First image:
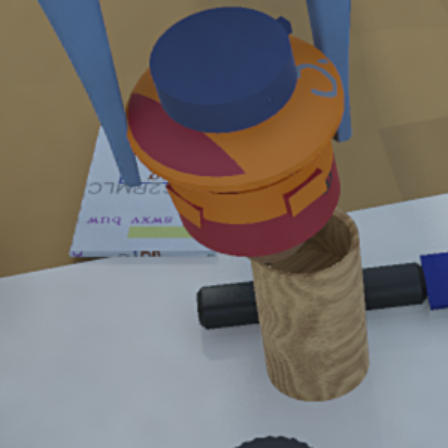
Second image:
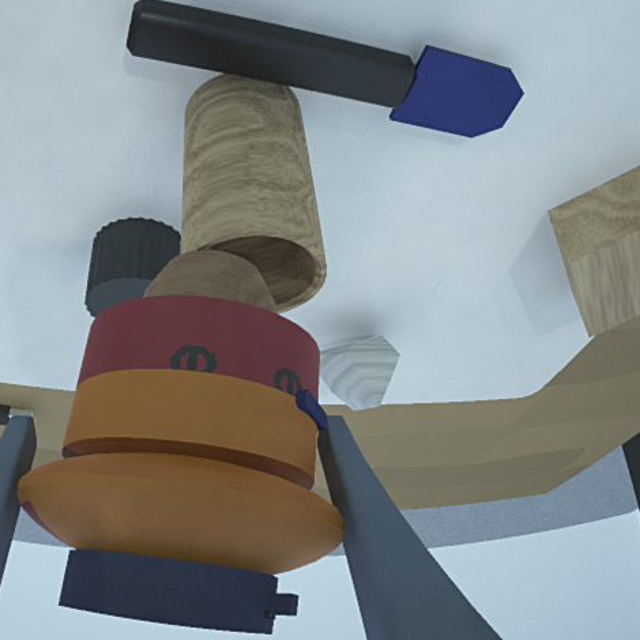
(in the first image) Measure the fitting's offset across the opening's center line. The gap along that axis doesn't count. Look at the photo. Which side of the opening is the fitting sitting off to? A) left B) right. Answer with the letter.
A
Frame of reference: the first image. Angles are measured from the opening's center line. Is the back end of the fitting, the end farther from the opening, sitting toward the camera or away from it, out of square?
Toward the camera
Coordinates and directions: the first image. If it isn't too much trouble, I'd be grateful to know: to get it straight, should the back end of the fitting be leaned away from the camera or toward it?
Away
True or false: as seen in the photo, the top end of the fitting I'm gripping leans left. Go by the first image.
True
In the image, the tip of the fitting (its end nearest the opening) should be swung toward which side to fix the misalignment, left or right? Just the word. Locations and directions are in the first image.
left
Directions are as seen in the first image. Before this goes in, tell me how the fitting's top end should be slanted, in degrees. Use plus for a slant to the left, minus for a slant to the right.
-5°
